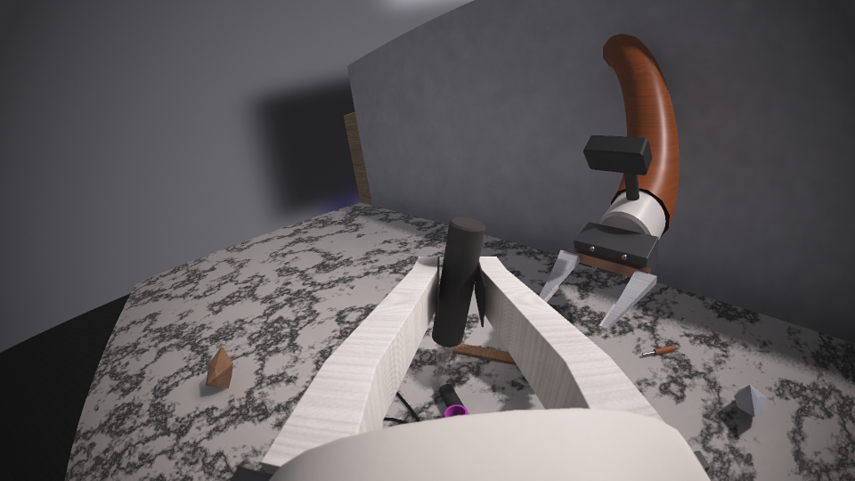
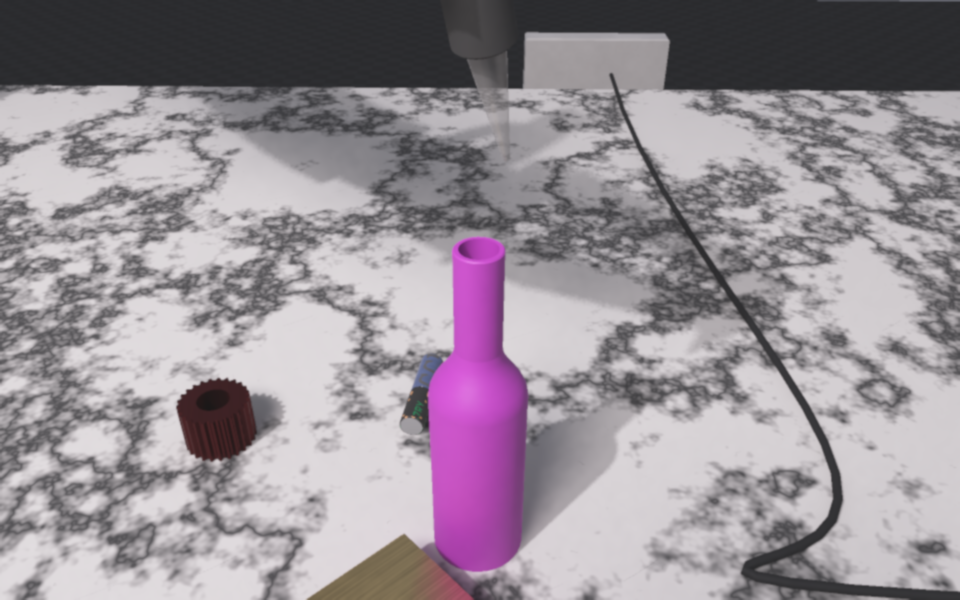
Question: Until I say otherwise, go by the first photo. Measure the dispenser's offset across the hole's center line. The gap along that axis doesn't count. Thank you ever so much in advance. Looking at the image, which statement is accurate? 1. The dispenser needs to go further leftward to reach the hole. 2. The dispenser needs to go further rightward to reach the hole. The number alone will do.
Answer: 2

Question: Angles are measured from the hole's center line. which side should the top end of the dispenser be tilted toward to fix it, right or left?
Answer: left

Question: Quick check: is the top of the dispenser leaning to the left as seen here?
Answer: No.

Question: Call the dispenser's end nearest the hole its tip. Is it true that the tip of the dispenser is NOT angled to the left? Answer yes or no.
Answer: no

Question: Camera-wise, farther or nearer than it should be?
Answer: Farther

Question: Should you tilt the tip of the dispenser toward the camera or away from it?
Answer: toward

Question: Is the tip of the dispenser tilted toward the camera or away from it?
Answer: away

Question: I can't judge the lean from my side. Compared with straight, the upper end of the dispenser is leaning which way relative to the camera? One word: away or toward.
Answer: toward
